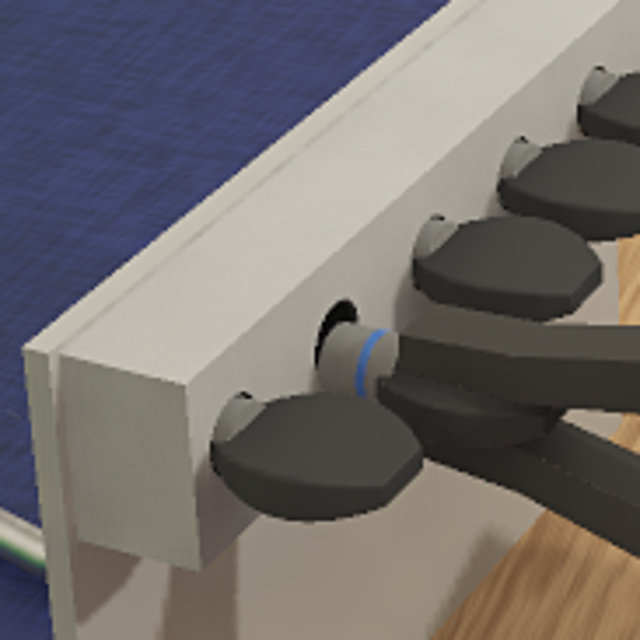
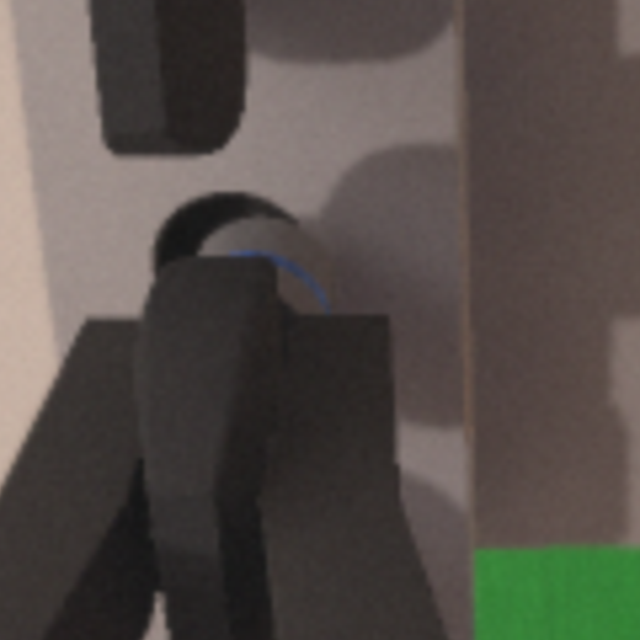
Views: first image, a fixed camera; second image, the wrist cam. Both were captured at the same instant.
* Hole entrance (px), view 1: (336, 339)
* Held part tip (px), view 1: (335, 356)
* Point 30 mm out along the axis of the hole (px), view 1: (481, 373)
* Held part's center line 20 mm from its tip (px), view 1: (432, 378)
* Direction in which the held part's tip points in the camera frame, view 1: [-0.94, -0.15, 0.30]
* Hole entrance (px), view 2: (233, 267)
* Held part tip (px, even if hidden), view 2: (265, 281)
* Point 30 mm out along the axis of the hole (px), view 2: (181, 448)
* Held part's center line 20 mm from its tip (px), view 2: (237, 390)
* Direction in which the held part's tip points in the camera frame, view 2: [-0.04, -0.46, 0.89]
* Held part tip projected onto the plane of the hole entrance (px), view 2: (266, 279)
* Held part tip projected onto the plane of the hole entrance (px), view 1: (334, 356)

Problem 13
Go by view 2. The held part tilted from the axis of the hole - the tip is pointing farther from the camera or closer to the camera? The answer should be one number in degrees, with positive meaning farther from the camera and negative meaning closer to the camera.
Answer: 1

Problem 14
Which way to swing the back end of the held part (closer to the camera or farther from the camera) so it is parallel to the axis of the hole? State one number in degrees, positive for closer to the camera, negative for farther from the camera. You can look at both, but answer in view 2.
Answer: -1

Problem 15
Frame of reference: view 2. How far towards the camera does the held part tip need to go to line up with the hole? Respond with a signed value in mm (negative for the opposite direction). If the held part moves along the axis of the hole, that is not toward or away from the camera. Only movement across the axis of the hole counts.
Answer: 0.3

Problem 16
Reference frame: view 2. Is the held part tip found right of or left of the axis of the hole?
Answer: Right

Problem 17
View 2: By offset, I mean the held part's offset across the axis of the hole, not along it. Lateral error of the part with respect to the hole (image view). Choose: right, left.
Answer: Right
